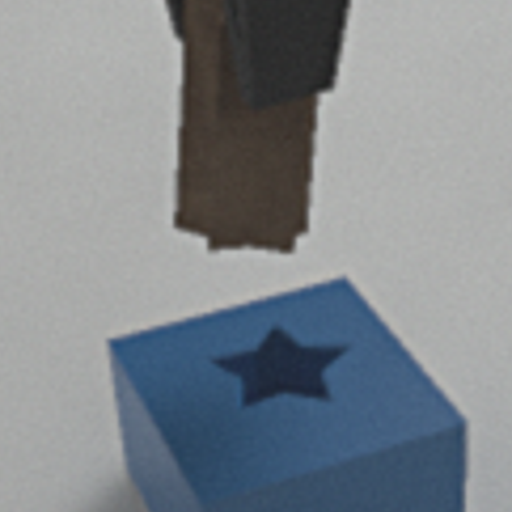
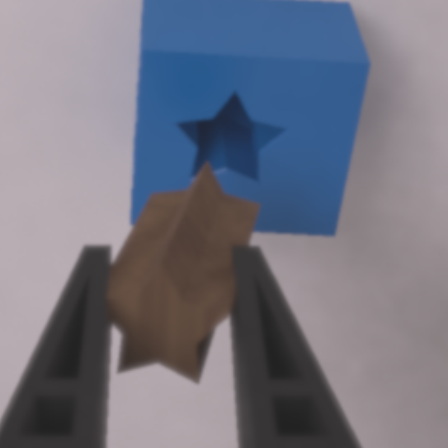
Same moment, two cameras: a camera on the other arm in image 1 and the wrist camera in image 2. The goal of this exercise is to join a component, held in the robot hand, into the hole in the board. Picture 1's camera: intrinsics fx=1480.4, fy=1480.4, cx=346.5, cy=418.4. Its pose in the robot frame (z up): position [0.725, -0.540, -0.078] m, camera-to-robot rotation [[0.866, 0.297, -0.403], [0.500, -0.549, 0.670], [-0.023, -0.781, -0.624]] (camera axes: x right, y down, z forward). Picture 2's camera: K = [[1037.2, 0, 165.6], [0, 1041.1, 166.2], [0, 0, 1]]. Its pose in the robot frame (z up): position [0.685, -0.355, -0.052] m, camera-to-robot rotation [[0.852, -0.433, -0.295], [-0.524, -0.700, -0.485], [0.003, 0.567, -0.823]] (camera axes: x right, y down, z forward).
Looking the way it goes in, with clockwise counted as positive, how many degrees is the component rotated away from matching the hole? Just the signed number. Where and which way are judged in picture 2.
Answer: -4
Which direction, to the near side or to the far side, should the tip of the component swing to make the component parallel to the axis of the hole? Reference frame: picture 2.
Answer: Near side
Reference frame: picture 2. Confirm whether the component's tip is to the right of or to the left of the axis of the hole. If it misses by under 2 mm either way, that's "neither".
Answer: Left
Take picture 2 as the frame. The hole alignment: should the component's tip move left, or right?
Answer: Right
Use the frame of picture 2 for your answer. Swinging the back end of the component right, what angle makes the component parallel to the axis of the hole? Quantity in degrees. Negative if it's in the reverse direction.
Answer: 10
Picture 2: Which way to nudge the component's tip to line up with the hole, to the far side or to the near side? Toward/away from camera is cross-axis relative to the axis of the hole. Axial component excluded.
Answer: Near side
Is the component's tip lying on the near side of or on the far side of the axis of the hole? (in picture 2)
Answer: Far side
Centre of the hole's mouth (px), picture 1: [280, 366]
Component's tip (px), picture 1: [244, 237]
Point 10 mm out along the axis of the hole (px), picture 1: [275, 291]
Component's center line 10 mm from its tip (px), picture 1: [250, 144]
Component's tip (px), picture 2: [204, 215]
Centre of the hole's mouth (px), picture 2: [229, 142]
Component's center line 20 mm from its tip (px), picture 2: [177, 283]
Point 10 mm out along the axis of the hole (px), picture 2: [233, 183]
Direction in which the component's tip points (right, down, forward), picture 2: [0.19, -0.35, 0.92]
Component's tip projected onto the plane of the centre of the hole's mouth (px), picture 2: [201, 151]
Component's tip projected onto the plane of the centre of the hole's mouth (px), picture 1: [252, 352]
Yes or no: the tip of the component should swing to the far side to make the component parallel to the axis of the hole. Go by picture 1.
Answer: Yes
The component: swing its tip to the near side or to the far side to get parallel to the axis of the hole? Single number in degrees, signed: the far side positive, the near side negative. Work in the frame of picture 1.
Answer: 16
